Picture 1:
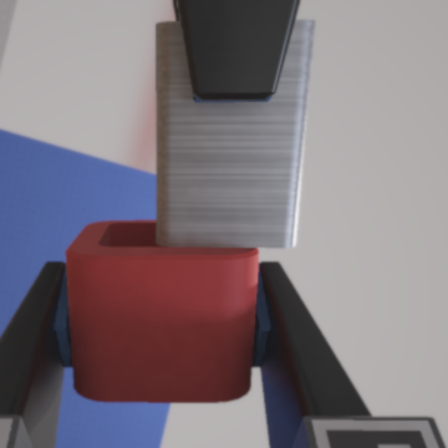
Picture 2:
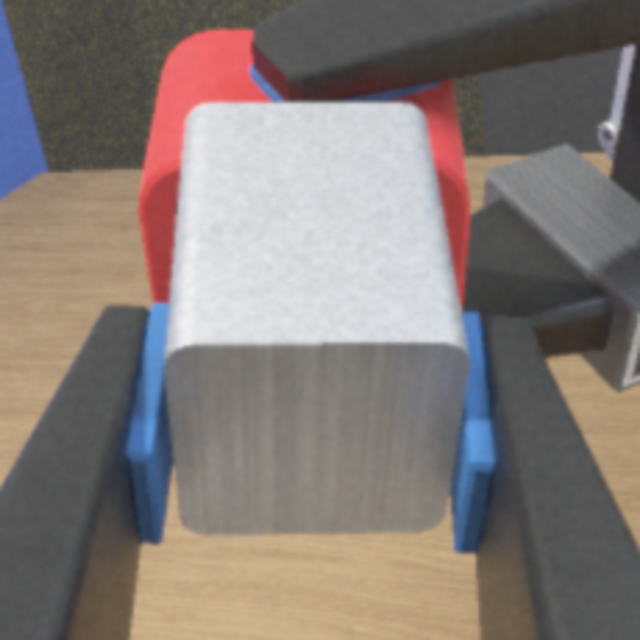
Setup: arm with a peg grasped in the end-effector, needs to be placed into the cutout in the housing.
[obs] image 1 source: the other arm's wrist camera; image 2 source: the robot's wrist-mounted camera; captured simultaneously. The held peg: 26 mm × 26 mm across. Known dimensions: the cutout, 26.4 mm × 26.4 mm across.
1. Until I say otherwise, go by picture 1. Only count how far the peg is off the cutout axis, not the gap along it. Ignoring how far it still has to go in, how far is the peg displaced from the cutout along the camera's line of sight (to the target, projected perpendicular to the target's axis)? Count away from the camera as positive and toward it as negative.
-1.1 mm
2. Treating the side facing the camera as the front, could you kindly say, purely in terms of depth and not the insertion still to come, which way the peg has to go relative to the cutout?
Toward the back
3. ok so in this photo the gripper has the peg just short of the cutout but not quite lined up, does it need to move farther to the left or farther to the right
farther to the left
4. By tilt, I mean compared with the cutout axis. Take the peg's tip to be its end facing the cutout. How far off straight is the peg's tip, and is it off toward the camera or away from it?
2°, away from the camera
